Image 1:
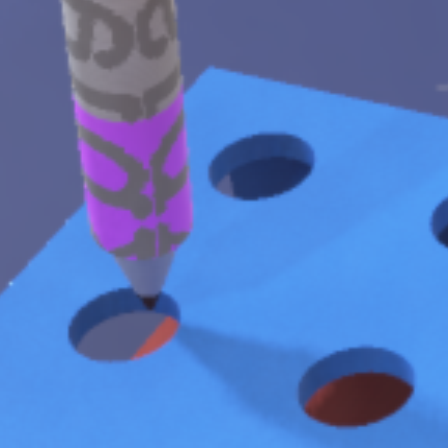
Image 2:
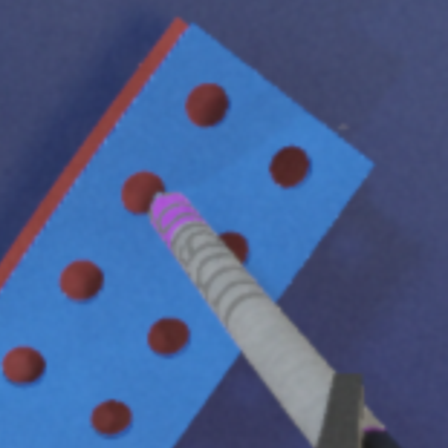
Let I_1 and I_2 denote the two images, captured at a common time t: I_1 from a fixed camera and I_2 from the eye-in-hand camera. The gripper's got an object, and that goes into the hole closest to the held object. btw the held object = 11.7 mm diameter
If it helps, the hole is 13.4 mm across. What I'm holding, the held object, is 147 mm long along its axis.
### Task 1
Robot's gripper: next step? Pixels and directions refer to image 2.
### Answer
Swing the object's back end 6° left and 10° up in the image, pivoting on its leading end. Shift the object 3.5 mm left. Then push it straight in.
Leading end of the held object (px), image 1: [150, 305]
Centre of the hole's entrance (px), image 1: [124, 324]
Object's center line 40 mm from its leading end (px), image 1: [123, 52]
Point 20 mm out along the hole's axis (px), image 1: [89, 188]
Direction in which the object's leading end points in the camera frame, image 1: [0.02, 0.65, 0.76]
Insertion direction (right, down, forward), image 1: [0.15, 0.75, 0.64]
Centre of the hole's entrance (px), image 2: [144, 194]
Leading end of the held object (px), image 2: [156, 194]
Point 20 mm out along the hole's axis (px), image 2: [154, 208]
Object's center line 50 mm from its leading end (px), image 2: [210, 264]
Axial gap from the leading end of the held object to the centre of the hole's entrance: 1.8 mm
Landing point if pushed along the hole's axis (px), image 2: [155, 193]
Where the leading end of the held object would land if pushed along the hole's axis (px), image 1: [153, 317]
